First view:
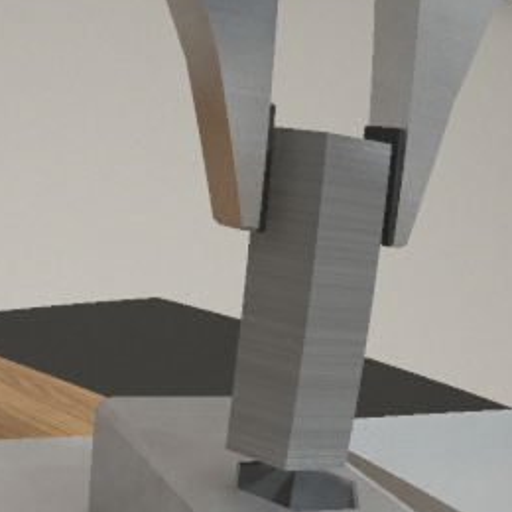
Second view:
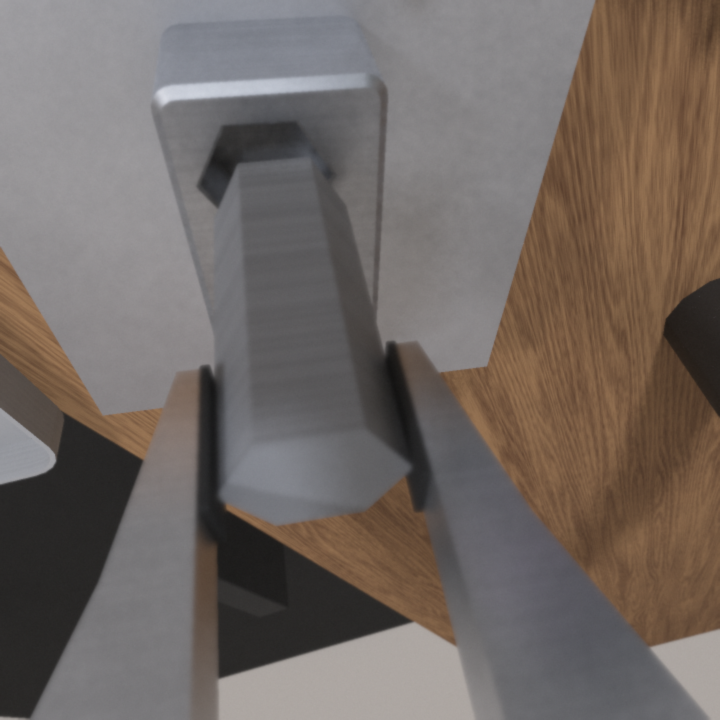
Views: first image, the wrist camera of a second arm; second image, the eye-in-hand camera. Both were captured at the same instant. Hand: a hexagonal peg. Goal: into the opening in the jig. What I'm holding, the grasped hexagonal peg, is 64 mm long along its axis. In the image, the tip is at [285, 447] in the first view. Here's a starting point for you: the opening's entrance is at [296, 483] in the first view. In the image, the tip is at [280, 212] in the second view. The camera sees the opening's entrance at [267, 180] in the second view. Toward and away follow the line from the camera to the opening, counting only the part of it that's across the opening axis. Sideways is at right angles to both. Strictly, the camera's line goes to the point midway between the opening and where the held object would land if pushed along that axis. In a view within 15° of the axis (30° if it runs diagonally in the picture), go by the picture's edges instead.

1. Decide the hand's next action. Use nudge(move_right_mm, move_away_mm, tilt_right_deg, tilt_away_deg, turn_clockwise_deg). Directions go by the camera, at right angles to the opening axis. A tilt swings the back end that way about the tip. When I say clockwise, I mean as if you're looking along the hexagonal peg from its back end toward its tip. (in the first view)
nudge(3.6, -1.9, 0, 0, 1)
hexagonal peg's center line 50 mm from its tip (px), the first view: [316, 207]
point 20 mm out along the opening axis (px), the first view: [311, 392]
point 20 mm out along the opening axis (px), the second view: [273, 238]
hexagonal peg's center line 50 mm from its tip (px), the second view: [305, 400]
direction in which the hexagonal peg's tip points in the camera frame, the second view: [-0.17, -0.76, 0.63]
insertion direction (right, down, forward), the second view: [-0.17, -0.76, 0.63]
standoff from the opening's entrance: 6.8 mm
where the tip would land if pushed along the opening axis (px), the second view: [278, 193]
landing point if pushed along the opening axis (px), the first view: [280, 477]
